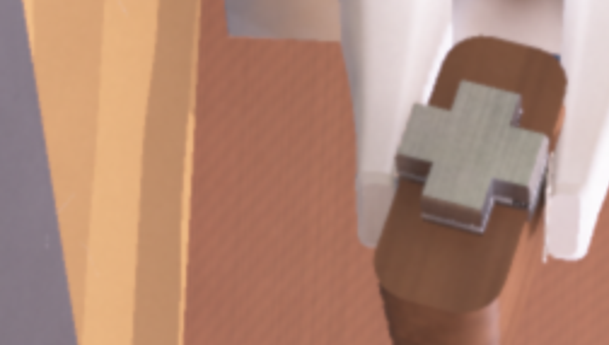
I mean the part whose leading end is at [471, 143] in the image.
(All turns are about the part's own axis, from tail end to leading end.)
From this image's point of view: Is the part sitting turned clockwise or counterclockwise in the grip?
Clockwise
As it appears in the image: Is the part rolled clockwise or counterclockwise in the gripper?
Clockwise
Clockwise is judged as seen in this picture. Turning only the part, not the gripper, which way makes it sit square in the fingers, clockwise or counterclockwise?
Counterclockwise
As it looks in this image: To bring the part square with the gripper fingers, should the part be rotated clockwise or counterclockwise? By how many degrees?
12° counterclockwise
